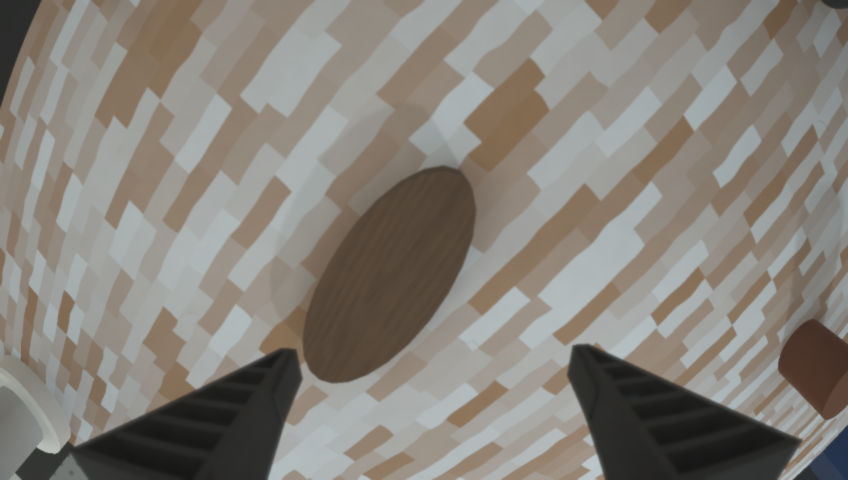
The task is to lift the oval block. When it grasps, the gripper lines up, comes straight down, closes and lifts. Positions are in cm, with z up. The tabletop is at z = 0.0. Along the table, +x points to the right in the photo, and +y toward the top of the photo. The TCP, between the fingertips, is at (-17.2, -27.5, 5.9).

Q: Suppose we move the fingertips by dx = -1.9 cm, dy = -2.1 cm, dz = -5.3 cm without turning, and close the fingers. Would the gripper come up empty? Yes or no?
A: No
